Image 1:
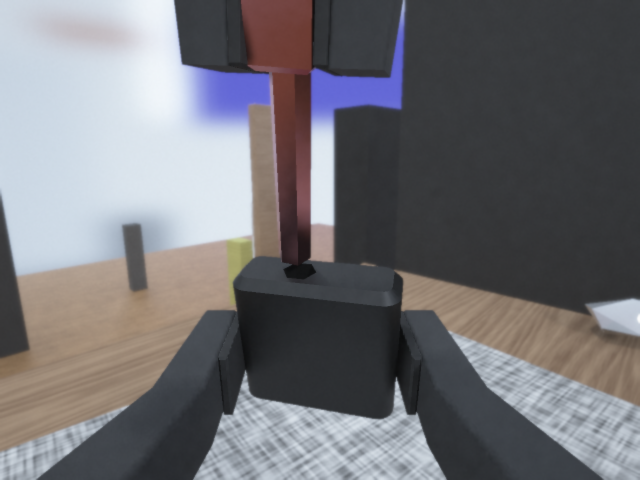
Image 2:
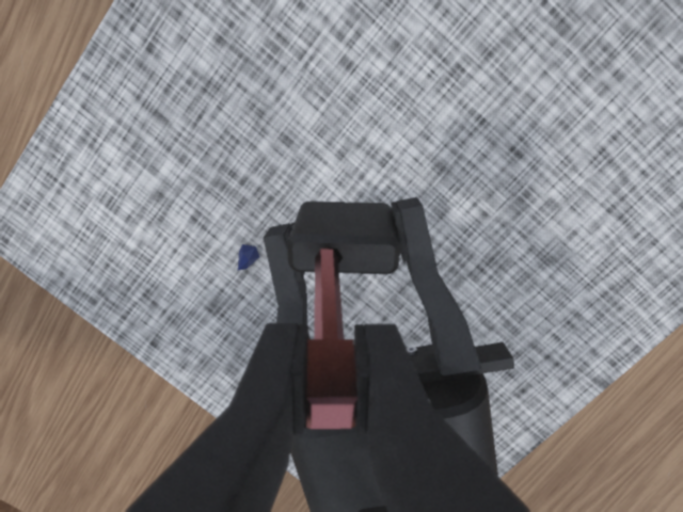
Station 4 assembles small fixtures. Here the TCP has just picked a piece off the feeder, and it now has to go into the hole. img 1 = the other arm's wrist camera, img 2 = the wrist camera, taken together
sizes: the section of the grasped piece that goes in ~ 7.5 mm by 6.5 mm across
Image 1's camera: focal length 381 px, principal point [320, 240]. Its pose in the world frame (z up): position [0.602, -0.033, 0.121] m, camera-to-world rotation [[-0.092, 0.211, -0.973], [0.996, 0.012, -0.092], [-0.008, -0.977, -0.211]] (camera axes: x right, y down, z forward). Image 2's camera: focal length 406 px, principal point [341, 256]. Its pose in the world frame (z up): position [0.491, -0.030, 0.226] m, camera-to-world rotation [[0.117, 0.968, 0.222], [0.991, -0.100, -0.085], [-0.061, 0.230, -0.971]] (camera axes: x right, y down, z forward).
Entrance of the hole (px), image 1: [299, 270]
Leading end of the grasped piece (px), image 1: [294, 255]
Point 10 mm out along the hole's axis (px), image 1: [297, 230]
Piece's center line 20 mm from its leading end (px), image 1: [292, 173]
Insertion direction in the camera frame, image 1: [0.03, 0.90, 0.44]
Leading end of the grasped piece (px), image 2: [326, 257]
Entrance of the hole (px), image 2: [331, 257]
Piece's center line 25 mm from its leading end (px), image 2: [328, 311]
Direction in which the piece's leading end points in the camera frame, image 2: [-0.05, -0.58, 0.81]
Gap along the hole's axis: 3.0 mm
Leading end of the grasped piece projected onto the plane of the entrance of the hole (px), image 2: [327, 253]
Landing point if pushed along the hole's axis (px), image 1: [295, 267]
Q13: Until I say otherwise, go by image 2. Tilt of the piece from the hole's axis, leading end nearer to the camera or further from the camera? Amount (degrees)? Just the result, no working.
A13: 8° nearer
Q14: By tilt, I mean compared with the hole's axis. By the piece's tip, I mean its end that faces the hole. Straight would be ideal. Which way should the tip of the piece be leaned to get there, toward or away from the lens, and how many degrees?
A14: Away from the lens, 8°
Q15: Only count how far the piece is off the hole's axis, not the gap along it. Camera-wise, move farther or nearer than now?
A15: Farther
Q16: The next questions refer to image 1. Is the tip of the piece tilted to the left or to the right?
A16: The tip is tilted to the left.
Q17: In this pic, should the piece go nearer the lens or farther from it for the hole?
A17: Nearer
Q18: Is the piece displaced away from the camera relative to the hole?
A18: Yes
